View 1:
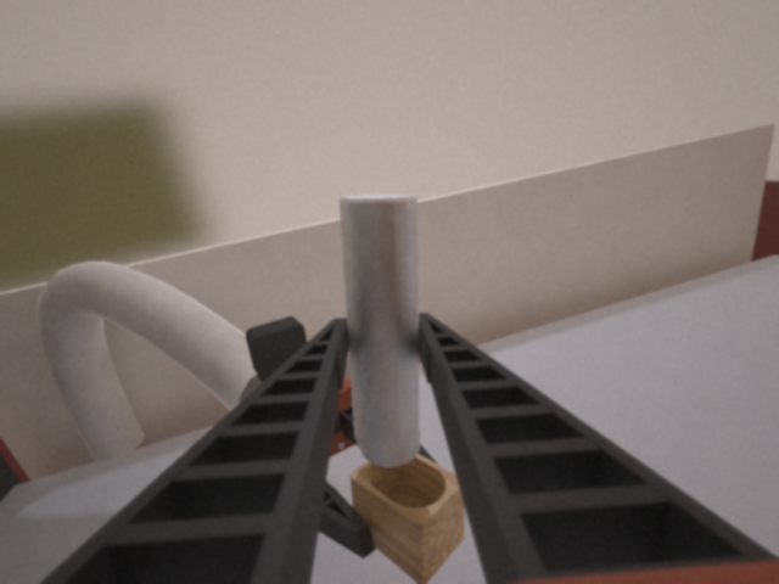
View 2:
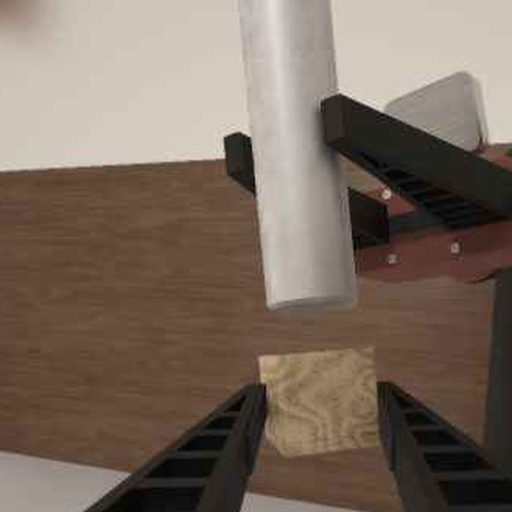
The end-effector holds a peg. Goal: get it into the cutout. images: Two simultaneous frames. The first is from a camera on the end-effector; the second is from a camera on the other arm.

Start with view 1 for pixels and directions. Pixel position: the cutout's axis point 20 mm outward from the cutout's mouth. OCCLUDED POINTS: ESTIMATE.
(403, 437)

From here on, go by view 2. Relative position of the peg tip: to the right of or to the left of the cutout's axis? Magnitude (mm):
Right, 2 mm

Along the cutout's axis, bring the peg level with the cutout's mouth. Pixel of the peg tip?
(318, 351)

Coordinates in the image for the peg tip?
(314, 308)

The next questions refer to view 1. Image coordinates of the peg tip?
(386, 440)

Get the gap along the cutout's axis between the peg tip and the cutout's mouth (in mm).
13 mm

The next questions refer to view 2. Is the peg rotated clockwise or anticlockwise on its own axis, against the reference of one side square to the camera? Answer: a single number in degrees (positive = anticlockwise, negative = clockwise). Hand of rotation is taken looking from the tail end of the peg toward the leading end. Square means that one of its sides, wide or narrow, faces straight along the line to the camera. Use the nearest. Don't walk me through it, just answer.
-14

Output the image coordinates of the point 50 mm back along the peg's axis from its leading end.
(299, 147)

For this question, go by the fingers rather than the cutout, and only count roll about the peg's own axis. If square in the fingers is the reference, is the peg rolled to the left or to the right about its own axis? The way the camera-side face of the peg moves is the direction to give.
Right

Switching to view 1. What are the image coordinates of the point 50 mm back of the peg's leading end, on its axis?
(382, 335)

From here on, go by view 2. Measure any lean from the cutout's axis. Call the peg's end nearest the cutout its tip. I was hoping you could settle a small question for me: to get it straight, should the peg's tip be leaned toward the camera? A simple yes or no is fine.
No

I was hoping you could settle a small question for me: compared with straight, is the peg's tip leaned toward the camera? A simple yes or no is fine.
Yes

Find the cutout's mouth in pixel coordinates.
(311, 352)

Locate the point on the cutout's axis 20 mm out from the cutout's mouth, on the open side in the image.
(306, 292)

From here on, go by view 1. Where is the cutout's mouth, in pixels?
(405, 477)

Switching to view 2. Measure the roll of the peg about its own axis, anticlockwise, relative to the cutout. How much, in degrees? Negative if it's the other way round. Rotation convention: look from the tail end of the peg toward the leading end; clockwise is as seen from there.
-28

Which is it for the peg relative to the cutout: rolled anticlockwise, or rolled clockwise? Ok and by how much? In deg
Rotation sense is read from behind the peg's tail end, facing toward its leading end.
Clockwise, 28°

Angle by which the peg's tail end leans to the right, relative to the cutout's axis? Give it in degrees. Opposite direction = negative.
0

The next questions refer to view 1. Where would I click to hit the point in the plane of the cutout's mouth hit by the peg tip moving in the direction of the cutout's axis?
(387, 465)

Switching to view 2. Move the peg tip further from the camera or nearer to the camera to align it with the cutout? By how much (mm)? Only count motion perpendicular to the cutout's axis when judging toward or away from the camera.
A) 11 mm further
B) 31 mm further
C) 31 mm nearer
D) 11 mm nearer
A

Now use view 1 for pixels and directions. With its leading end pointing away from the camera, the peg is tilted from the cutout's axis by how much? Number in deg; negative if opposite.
1

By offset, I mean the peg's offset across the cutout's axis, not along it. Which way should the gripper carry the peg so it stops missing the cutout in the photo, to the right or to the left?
It should carry it to the right.

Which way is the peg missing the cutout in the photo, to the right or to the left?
It's missing it to the left.
